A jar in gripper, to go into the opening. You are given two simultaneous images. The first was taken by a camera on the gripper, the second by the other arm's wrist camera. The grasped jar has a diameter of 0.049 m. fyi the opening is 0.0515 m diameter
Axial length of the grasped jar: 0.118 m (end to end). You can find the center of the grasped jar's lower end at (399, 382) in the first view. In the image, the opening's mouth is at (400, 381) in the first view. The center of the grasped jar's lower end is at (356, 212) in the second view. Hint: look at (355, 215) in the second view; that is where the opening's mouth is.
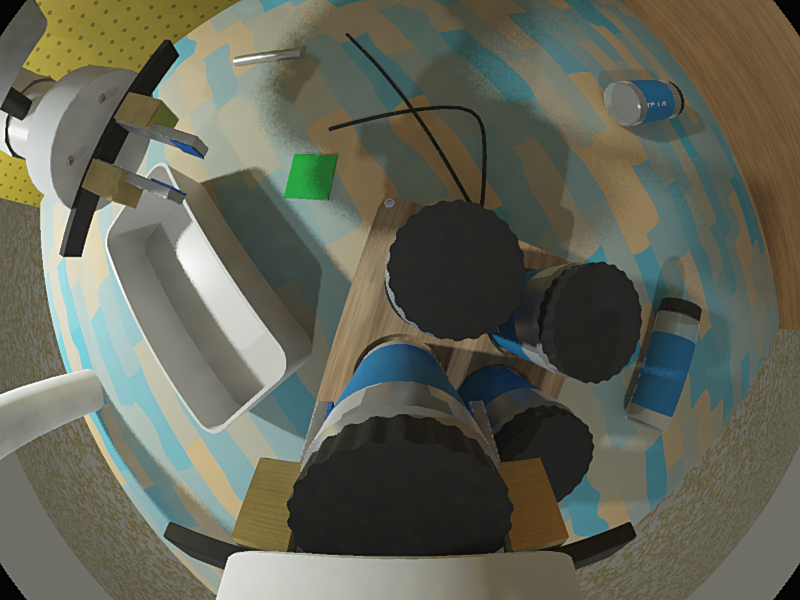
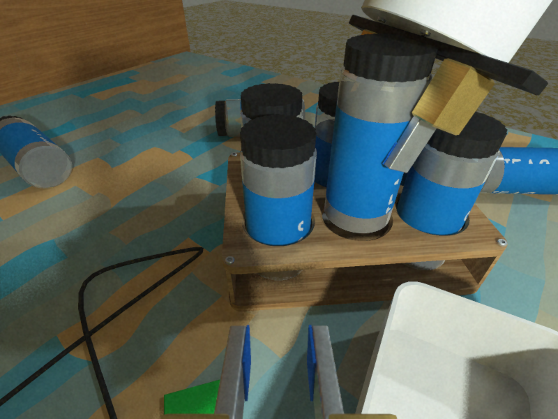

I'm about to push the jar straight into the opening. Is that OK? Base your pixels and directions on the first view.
Yes. It's lined up and straight, so slide it straight in.
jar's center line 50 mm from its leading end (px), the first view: (399, 415)
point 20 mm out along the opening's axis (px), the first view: (400, 391)
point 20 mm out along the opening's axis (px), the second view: (359, 194)
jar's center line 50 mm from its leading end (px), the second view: (367, 155)
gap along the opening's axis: 2.9 mm
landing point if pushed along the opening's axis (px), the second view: (355, 215)
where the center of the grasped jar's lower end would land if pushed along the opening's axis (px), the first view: (399, 380)
